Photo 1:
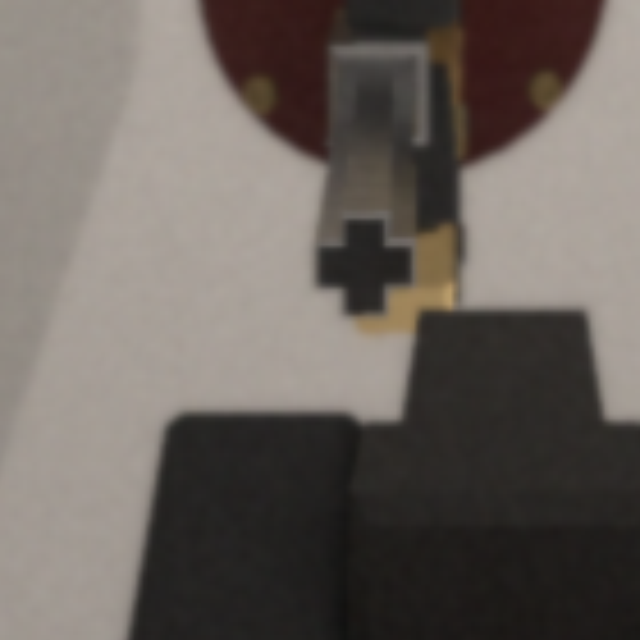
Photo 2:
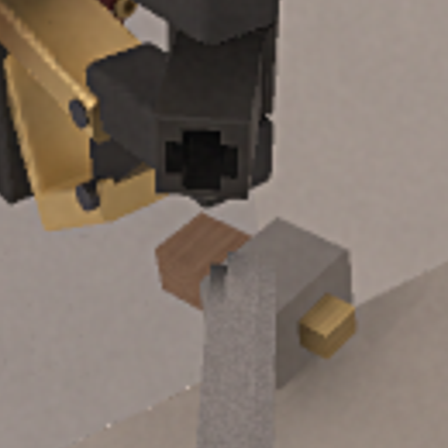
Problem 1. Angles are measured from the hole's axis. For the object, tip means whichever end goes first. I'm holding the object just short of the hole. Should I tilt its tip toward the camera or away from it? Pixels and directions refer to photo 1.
Toward the camera.

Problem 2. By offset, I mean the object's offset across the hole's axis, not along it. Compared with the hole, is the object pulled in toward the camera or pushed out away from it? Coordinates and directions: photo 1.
Pulled in

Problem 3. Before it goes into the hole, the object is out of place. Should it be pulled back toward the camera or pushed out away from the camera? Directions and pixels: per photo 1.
Pushed out

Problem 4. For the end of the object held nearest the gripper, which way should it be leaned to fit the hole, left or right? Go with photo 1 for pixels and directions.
right

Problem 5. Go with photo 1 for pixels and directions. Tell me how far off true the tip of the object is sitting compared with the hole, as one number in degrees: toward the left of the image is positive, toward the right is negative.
-4°

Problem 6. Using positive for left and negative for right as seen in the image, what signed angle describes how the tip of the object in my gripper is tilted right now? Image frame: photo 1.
-4°

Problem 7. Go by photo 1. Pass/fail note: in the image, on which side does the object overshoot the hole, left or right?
Left

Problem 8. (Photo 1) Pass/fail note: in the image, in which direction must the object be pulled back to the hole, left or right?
Right

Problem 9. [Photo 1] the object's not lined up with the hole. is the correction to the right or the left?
to the right
